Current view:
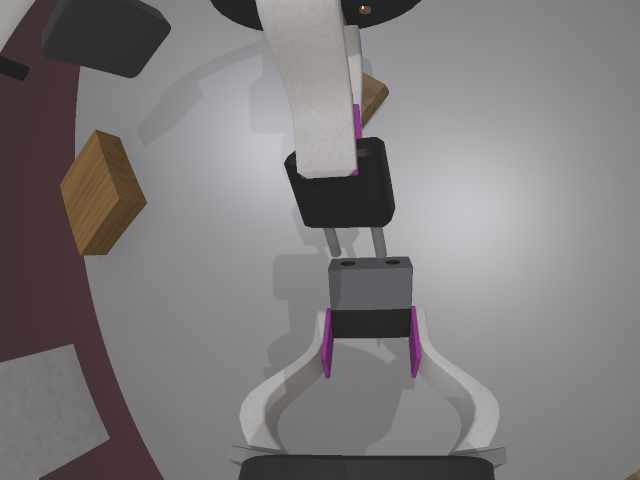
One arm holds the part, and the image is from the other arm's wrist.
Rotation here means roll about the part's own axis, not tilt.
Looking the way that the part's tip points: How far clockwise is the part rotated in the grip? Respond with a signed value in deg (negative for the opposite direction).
14
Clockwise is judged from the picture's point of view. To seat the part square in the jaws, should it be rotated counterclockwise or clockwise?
counterclockwise
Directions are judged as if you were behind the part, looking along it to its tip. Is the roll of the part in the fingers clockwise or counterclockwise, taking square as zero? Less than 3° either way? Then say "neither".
clockwise
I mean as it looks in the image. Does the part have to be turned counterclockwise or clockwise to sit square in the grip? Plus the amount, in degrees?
14° counterclockwise
